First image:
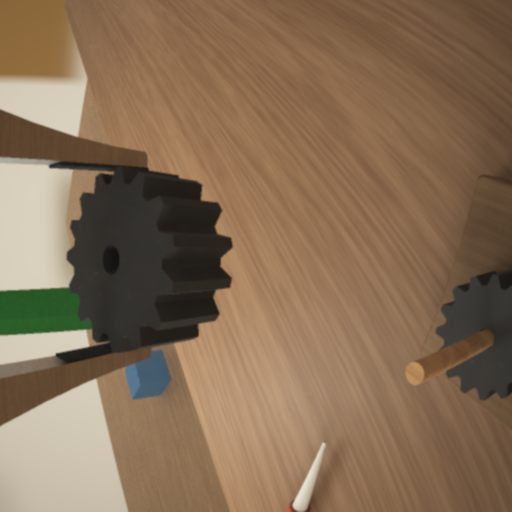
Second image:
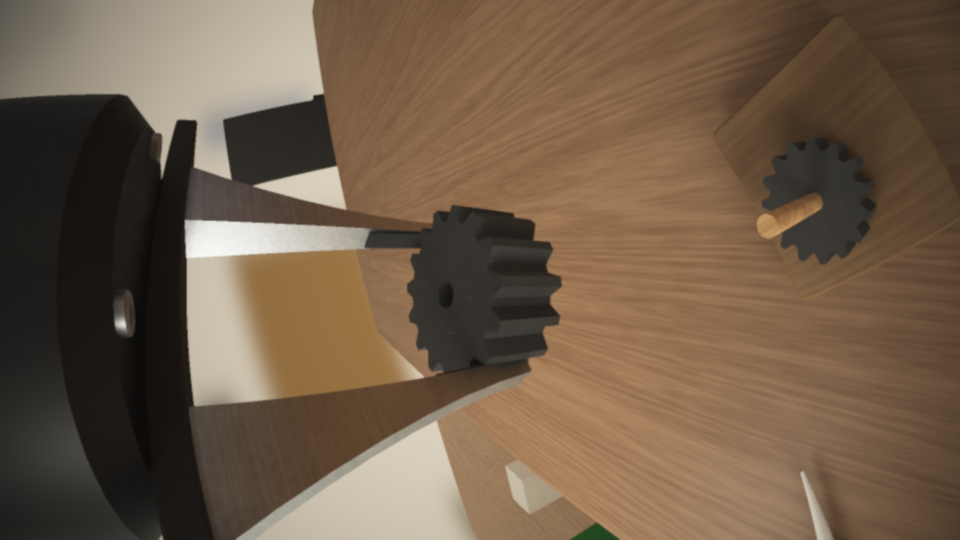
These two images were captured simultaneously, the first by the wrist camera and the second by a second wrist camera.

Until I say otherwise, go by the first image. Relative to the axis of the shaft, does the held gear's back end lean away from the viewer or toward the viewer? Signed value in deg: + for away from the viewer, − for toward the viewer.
-19
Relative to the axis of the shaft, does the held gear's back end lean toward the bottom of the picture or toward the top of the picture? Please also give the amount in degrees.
2° down
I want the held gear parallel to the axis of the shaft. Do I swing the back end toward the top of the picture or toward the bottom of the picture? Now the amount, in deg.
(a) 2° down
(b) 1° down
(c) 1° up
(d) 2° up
d
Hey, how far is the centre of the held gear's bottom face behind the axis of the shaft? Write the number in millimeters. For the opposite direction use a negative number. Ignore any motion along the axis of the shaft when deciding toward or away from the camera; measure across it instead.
25
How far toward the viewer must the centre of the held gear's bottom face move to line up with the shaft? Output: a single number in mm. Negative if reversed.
25
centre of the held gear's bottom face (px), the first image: x=168, y=259
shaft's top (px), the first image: x=414, y=373
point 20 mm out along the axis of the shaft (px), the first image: x=359, y=396
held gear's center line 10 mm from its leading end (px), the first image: x=133, y=259
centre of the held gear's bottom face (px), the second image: x=502, y=293
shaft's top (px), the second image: x=767, y=226
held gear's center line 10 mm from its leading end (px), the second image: x=467, y=294
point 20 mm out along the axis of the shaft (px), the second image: x=728, y=245
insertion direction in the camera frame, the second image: [0.88, -0.26, 0.40]
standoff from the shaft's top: 48 mm
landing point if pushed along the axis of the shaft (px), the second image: x=637, y=247
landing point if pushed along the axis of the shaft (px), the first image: x=323, y=248
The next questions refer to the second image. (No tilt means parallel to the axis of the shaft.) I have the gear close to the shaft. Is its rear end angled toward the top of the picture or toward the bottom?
Top
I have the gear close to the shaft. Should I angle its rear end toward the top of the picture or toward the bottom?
Bottom
